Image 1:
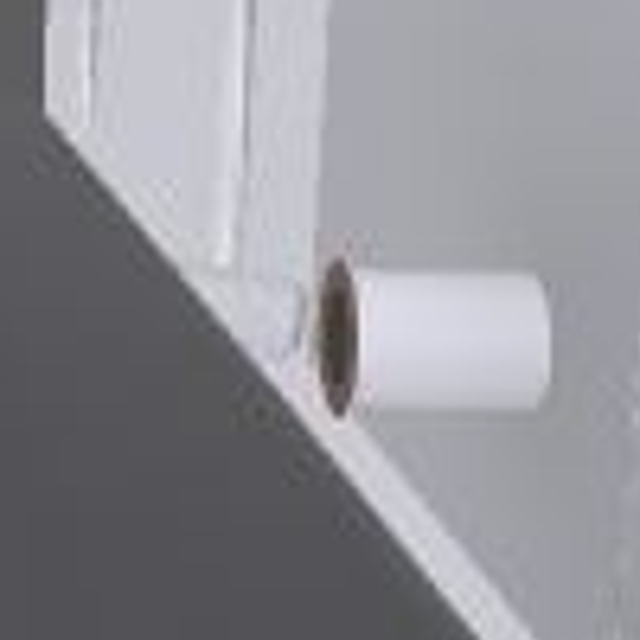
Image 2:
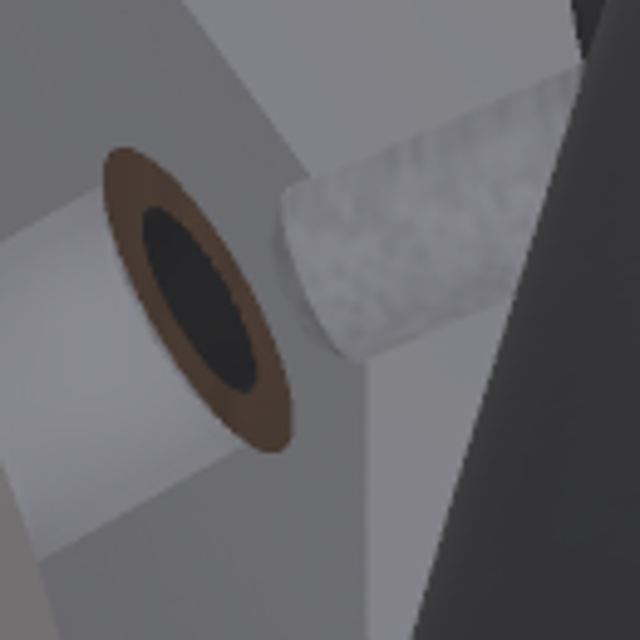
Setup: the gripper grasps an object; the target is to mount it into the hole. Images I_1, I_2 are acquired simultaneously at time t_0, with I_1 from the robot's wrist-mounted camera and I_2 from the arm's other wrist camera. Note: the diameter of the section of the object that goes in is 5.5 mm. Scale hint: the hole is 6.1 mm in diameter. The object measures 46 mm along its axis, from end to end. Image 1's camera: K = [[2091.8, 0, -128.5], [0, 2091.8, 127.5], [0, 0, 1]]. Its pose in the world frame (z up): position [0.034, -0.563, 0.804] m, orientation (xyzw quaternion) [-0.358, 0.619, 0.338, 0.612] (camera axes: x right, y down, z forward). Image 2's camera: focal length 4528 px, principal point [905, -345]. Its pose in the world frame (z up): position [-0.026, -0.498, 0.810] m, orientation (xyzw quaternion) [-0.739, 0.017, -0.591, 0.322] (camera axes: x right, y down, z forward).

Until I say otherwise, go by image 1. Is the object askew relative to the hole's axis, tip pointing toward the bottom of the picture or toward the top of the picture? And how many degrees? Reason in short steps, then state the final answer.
Tip at [296, 318]
10 mm back along its center line: [140, 299]
If it were straight, that would be at [138, 315]
The difference has a component of 15.6 px toward the top of the picture
At about 16.07 px/mm, that's 15.6 / 16.07 = 1.0 mm
Its back end leans asin(1.0 / 10) = 6° that way, so its tip points toward the bottom of the picture
So: down, 6 deg
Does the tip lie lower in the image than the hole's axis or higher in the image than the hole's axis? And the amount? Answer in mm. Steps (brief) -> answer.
Tip at [296, 318], hole at [337, 338]
Gap along the axis ≈ 2.6 mm
Pushed straight in, it lands at [338, 319]
Its miss has a component of 18.9 px toward the top of the picture
Scale that way ≈ 16.0 px/mm
Offset = 18.9 / 16.0 = 1.2 mm
So: higher, 1.2 mm
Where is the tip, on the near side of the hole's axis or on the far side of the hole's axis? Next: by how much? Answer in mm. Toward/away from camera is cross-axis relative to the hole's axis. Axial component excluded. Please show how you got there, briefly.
Image 1: tip at [296, 318], hole at [337, 338]
Image 2: tip at [298, 285], hole at [199, 299]
Let g be the gap along the axis, d the offset away from image 1's camera, and s the offset downward in image 1
s ≈ -1.2 mm
In image 1 it looks 2.5 mm out along the axis: 0.97 g + 0.24 d = 2.5
In image 2 it looks 1.1 mm across the axis (down is positive): -0.64 d - 0.77 s = 1.1
Solving: g = 2.6 mm, d = -0.3 mm
So: near side, 0.3 mm
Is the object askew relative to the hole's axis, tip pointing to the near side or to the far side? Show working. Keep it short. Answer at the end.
If it were straight, the object would be seen about 77° from end-on
It's seen about 74° from end-on
Its back end leans 77 - 74 = 3° to the near side, so its tip points to the far side
So: far side
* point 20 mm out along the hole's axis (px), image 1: [19, 332]
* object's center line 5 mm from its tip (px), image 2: [455, 219]
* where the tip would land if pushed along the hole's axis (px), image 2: [221, 329]
